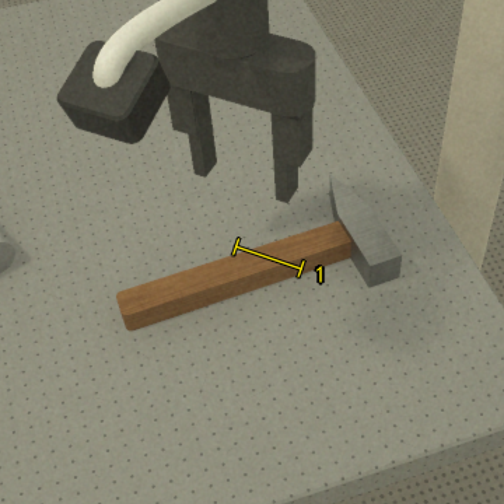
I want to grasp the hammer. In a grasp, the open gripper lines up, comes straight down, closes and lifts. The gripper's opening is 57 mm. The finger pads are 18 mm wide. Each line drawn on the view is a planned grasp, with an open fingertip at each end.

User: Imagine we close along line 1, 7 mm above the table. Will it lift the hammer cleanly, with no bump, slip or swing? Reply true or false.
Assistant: false
